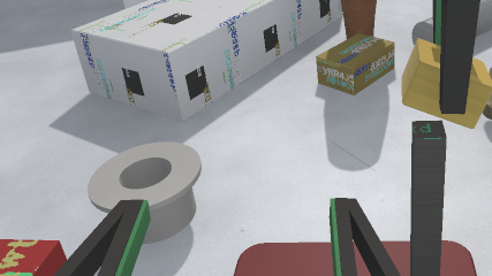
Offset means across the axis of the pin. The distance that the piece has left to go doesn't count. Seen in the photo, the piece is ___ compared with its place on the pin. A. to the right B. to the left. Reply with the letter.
A

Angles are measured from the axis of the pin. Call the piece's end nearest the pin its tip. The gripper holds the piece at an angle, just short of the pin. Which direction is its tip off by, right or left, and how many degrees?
Left, 20 degrees

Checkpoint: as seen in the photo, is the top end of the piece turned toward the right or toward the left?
right

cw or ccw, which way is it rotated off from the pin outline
cw

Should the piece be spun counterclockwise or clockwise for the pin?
Counterclockwise

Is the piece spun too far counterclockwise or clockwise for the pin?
Clockwise

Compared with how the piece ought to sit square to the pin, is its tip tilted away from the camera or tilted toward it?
Toward it

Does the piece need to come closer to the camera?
Yes.
